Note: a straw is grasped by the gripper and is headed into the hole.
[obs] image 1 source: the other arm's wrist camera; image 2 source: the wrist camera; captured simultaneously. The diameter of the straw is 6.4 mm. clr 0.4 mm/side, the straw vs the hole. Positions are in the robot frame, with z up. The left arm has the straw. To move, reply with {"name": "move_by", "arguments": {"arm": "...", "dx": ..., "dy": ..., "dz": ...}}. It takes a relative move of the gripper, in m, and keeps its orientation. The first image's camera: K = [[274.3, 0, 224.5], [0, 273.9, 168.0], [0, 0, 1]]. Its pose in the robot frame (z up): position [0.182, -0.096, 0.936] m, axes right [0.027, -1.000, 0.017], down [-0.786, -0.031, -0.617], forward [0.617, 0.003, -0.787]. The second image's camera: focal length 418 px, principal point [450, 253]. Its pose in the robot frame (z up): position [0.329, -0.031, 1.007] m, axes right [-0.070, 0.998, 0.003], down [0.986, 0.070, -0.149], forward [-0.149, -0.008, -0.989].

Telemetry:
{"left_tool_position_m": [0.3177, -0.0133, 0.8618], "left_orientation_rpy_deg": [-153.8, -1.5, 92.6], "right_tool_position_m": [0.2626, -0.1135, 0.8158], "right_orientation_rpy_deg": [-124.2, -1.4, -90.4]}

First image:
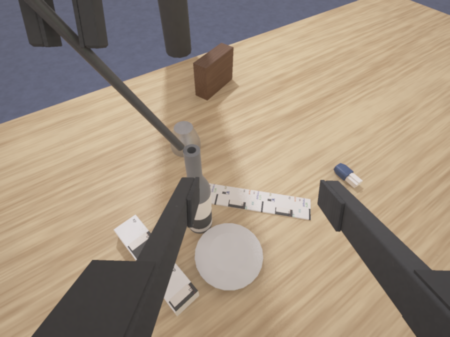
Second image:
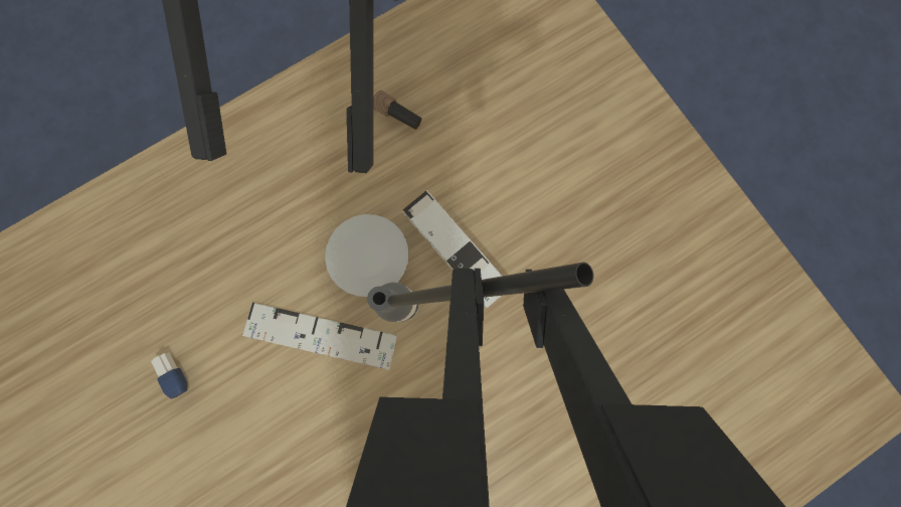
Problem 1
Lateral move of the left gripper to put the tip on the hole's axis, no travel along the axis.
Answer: {"name": "move_by", "arguments": {"arm": "left", "dx": -0.0008, "dy": -0.0080, "dz": 0.0000}}

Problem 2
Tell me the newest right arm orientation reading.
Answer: [-124.2, -1.4, -90.4]
